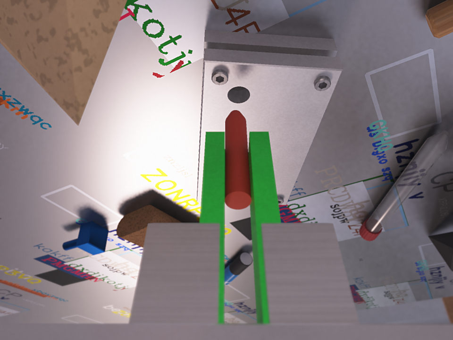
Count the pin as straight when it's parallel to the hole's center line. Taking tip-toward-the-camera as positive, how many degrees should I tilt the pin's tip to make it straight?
12 degrees

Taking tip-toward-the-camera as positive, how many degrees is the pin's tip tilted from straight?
-12 degrees

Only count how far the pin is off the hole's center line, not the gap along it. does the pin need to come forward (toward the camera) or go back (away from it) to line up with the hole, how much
forward, 1 mm

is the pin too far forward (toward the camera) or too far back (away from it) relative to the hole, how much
too far back, 1 mm

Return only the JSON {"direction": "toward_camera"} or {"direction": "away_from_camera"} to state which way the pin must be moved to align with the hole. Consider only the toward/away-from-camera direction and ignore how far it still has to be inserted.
{"direction": "toward_camera"}

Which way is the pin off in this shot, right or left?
It's off to the left.

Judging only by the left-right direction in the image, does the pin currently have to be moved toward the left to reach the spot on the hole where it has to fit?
No

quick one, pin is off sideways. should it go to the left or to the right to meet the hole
to the right
